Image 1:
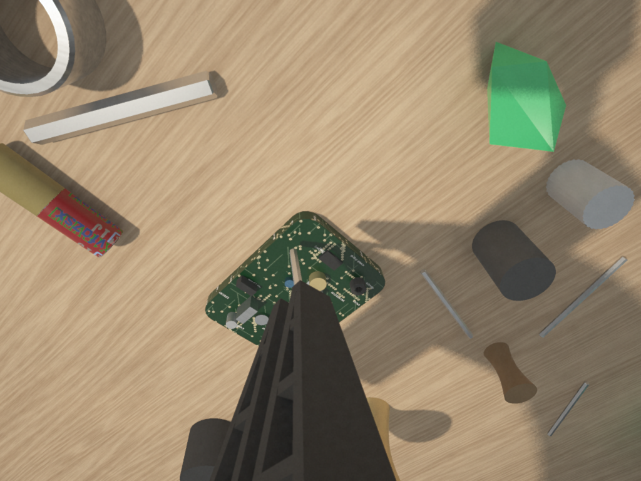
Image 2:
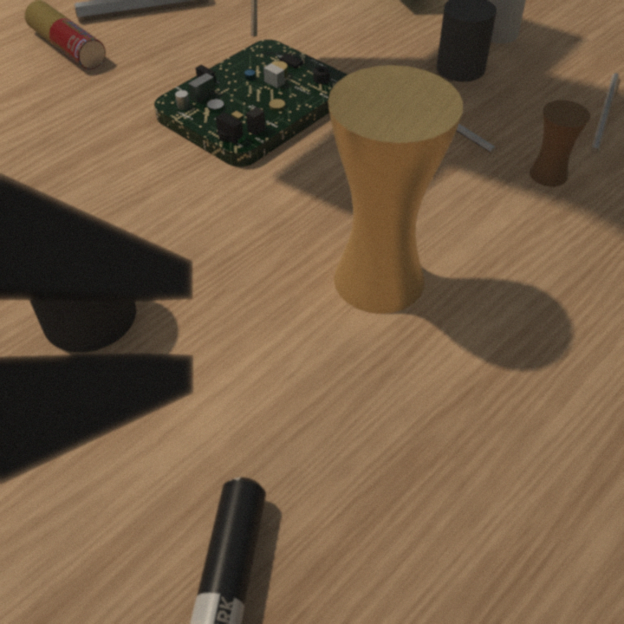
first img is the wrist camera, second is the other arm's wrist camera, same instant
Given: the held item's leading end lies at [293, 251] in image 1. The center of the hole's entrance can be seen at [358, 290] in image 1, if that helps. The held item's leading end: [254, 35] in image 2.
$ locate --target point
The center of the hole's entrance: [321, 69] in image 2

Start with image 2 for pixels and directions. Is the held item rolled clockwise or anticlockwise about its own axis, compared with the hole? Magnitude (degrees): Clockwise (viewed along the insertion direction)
Unclear from this view: probably between 28° clockwise and 16° anticlockwise. I'd look again from closer, or from another side.
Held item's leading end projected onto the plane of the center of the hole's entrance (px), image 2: [254, 41]
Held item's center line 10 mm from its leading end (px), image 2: [254, 13]

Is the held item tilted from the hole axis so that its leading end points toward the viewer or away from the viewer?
Toward
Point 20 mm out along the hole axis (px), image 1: [366, 321]
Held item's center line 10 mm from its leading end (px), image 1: [295, 264]
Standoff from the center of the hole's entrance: 3.1 mm
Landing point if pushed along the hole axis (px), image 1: [293, 247]
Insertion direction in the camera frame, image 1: [-0.07, -0.55, 0.83]
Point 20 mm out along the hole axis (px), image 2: [321, 26]
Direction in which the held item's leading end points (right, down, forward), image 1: [-0.14, -0.48, 0.87]

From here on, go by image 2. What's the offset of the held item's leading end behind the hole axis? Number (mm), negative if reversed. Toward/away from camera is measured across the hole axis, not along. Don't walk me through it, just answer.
24.8

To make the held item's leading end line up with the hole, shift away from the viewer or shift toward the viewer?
Toward

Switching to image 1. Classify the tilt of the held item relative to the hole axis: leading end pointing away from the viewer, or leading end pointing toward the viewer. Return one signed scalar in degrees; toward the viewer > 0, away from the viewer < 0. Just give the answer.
-4

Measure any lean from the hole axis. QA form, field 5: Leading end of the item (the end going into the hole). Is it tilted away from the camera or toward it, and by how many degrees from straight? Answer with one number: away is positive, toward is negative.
4°
